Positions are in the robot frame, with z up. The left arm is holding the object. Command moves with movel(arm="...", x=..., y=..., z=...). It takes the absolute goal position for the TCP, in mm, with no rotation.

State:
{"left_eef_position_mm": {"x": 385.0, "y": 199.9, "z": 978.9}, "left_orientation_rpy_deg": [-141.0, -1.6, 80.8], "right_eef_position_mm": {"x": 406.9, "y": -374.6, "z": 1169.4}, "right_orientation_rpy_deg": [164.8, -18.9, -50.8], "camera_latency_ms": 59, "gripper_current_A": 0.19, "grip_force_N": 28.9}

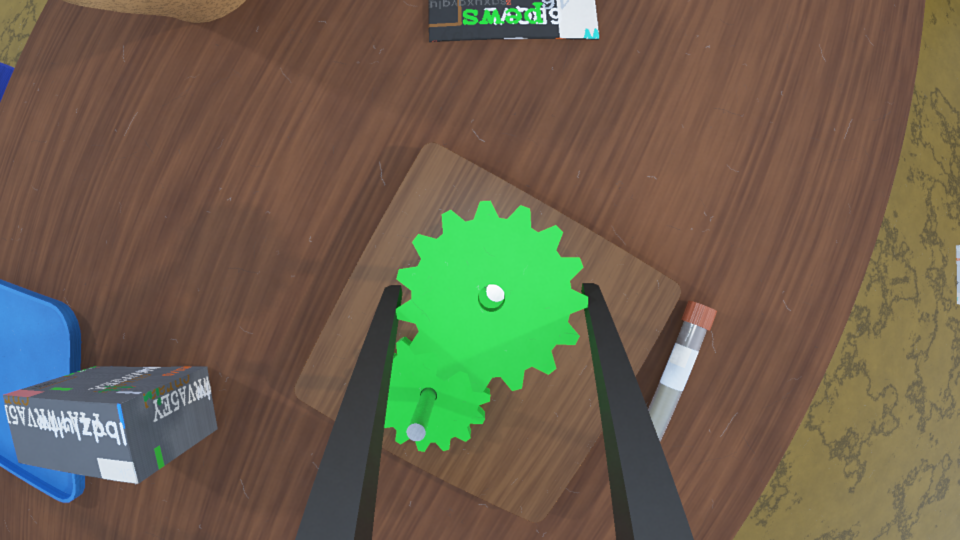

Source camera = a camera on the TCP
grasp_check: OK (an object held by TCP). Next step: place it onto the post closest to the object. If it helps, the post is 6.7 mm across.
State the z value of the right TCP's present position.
1169.4
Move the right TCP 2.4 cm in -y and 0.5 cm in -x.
movel(arm="right", x=401.9, y=-398.6, z=1169.4)
